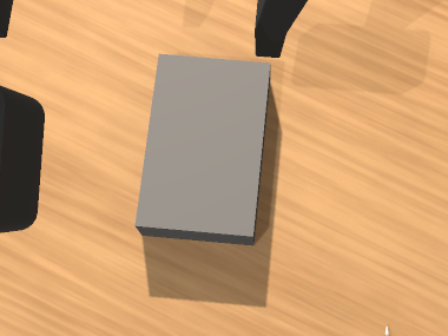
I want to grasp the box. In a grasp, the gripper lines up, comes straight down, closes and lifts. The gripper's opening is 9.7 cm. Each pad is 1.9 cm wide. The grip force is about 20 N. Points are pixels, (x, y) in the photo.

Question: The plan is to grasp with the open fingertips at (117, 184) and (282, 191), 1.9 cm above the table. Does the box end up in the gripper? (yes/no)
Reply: yes
